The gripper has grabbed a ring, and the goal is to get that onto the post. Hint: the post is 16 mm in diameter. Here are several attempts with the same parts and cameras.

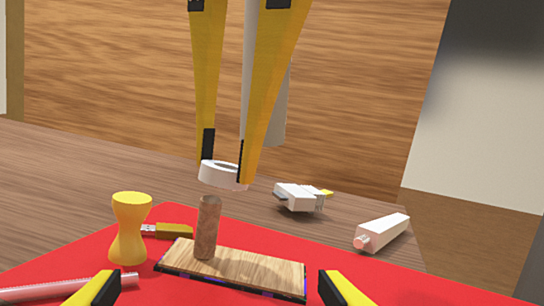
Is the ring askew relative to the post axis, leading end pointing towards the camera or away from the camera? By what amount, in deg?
Towards, 3°
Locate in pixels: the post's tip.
(211, 197)
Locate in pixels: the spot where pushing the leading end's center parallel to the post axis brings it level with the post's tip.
(220, 198)
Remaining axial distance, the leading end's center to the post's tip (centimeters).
1.11 cm

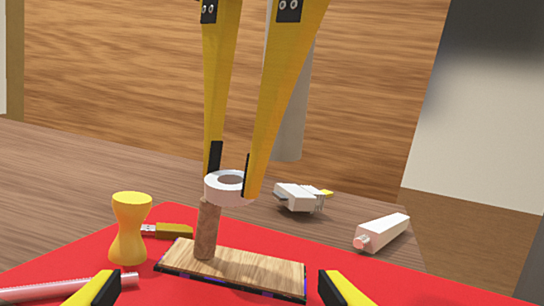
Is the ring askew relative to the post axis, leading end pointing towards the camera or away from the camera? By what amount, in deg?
Away, 8°
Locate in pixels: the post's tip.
(211, 197)
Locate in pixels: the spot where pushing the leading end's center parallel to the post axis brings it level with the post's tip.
(229, 201)
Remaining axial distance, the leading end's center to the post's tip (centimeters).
0.45 cm

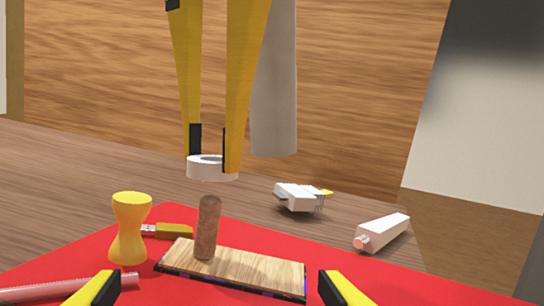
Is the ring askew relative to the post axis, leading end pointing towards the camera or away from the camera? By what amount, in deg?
Towards, 2°
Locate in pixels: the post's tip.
(211, 197)
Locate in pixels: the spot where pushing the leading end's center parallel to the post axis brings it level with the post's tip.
(209, 197)
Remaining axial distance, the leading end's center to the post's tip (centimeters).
1.56 cm
